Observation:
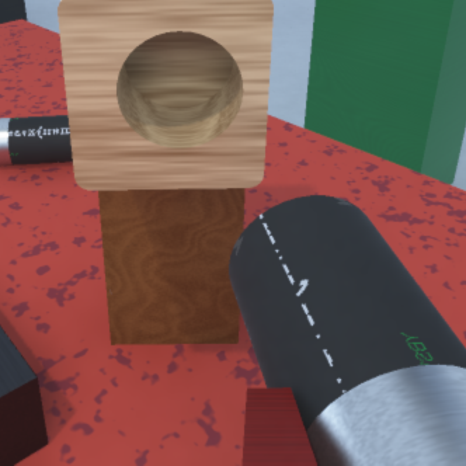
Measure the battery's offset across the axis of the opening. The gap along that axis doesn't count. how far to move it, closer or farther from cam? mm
closer, 25.6 mm
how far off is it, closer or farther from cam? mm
farther, 25.6 mm
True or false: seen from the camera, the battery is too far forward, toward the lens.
False
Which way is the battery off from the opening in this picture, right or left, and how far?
Right, 21.5 mm
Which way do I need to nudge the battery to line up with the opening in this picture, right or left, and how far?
Left, 21.5 mm
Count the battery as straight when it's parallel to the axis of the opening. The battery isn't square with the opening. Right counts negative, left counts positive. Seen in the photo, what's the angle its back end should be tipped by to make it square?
8°
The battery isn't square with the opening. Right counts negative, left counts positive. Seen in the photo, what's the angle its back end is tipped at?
-8°
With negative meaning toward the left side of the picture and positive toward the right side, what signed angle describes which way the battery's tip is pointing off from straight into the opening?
-8°
